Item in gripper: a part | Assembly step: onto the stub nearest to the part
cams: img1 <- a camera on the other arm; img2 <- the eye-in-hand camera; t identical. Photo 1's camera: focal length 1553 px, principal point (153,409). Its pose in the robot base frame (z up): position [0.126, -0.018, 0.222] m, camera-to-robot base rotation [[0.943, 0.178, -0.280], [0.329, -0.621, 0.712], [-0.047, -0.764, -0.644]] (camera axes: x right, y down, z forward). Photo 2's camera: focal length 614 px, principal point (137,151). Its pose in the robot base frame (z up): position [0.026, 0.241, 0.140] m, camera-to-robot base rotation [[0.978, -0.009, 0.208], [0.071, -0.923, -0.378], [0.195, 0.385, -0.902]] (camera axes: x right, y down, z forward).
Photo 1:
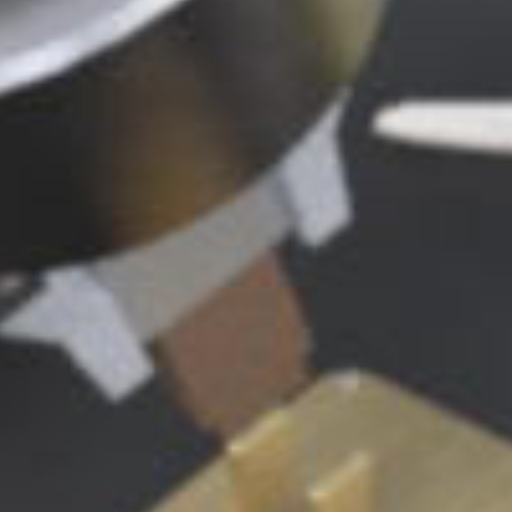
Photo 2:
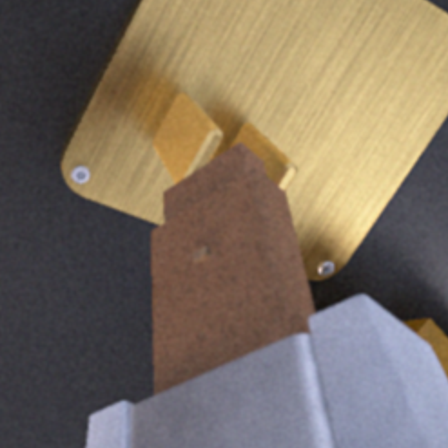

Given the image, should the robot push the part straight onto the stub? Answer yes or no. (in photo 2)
No. Tilt the part's back end 10.6 degrees to the right and 20.0 degrees toward the top of the picture, pivoting on its leading end. Turn it 15.9 degrees anticlockwise, as seen from its back end. Then push it straight on.

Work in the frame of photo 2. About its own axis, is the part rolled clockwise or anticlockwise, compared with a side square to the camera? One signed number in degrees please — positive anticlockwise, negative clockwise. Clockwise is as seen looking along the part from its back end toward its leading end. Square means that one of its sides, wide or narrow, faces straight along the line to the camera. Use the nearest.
34.8
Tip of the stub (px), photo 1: (258,427)
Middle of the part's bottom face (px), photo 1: (258,399)
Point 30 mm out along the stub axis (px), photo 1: (257,296)
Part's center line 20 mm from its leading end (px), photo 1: (229,340)
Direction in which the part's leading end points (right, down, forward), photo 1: [0.31, 0.51, 0.80]
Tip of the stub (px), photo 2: (201,164)
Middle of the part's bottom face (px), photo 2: (211,176)
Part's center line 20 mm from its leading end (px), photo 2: (222,261)
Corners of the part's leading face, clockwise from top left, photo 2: (161,191), (240,140), (264,161), (186,209)
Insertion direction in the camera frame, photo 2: [-0.20, -0.38, 0.90]
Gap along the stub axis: 6.5 mm
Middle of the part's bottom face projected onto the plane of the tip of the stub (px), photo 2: (201,163)
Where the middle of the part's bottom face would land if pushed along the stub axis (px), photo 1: (258,426)
